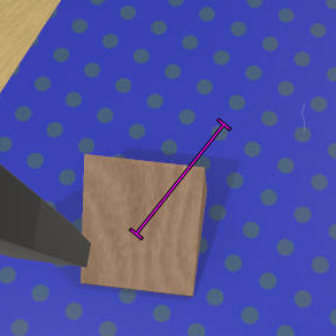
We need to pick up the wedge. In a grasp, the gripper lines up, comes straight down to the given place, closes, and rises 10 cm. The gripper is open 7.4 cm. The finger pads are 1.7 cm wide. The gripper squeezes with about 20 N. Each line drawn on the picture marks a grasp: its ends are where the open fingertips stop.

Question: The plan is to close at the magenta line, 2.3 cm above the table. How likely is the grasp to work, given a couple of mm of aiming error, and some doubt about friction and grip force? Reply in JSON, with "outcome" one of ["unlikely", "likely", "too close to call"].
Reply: {"outcome": "unlikely"}
